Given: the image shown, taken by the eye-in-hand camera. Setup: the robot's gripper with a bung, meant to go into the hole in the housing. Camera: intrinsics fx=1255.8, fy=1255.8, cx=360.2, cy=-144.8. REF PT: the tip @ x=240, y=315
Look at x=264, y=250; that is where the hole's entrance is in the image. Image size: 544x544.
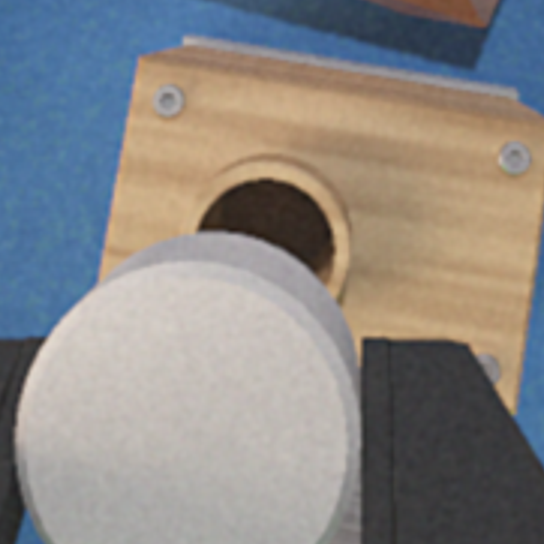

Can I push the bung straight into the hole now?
Yes. It's lined up and straight, so guide it straight in.
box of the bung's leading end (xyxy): [168, 240, 312, 391]
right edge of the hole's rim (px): x=336, y=250
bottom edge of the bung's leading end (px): x=239, y=391
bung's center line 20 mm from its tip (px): x=217, y=369
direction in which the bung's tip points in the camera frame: [0.01, 0.12, 0.99]

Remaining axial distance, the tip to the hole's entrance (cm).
Hard to tell when looking along the axis: about 2.00 to 3.90 cm. A side view would settle it.
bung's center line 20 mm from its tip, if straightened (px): x=220, y=369
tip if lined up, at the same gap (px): x=240, y=314
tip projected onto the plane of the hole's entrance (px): x=264, y=251
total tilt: 1°
